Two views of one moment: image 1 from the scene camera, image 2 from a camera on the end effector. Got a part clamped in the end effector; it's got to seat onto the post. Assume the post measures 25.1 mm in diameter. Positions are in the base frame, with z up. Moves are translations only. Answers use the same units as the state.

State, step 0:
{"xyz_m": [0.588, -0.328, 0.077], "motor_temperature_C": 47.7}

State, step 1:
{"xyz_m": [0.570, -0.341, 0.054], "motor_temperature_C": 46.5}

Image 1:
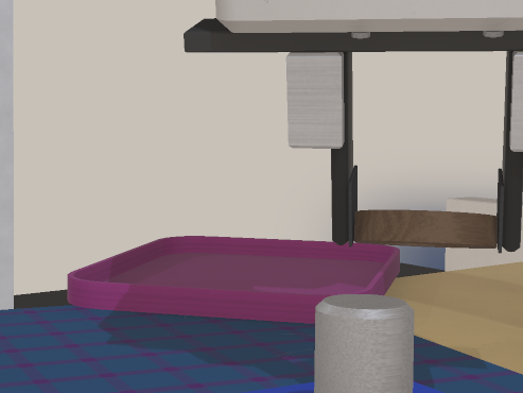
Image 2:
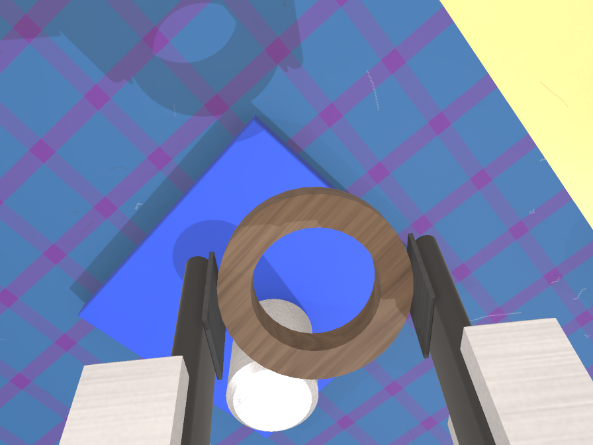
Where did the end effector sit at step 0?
[0.588, -0.328, 0.077]

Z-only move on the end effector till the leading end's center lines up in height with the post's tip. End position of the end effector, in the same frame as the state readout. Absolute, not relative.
[0.570, -0.341, 0.044]
